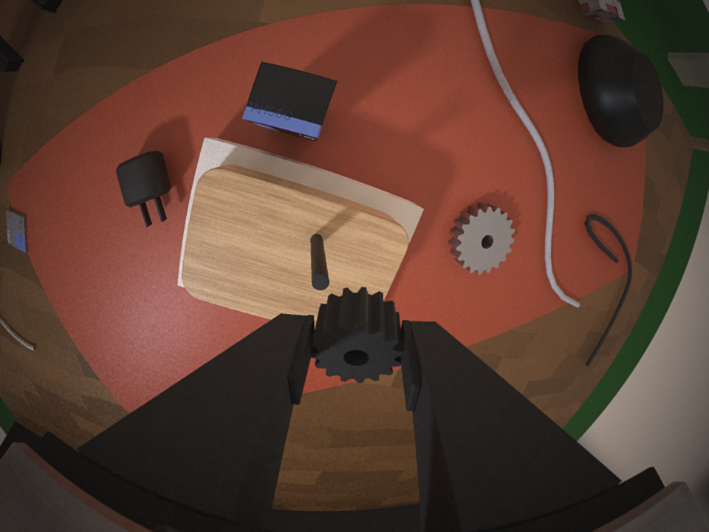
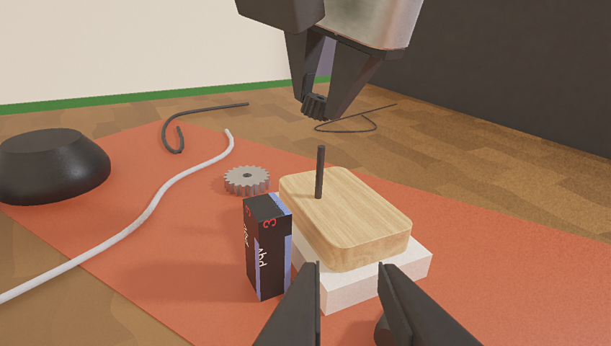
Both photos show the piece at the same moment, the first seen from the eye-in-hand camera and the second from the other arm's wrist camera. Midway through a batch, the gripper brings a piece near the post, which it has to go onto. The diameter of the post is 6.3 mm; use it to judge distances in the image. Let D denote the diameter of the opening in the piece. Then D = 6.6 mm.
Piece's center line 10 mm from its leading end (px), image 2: (318, 103)
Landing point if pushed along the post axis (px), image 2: (313, 142)
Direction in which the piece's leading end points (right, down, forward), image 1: [0.05, -0.56, 0.83]
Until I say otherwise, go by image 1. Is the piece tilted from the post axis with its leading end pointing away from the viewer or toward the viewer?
Toward
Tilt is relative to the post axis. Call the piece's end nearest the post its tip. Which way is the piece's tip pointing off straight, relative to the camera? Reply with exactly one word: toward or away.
toward
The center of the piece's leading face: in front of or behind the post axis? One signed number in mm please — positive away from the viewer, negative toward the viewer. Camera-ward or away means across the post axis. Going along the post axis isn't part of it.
2.0
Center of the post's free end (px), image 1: (320, 282)
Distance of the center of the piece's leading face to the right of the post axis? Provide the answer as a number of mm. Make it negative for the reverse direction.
9.5
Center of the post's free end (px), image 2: (321, 146)
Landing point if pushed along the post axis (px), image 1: (348, 282)
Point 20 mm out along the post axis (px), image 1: (323, 313)
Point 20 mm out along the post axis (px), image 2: (323, 122)
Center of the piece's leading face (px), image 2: (314, 115)
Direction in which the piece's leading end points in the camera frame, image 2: [-0.30, 0.84, 0.44]
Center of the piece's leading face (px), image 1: (358, 318)
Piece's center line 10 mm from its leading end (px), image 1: (357, 345)
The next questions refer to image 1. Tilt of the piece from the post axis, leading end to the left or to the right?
Right
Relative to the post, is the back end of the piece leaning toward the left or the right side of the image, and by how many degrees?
Toward the left side, 12 degrees
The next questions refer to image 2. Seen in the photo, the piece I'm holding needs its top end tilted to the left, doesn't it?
Yes
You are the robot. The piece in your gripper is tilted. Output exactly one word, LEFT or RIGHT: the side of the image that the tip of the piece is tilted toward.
LEFT
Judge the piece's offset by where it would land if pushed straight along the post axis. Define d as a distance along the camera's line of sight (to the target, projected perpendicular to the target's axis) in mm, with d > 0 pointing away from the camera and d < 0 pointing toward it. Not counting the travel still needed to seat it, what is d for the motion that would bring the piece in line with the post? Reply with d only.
-6.8
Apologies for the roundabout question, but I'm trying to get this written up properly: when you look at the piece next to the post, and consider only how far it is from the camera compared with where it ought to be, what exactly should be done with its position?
Move it closer to the camera
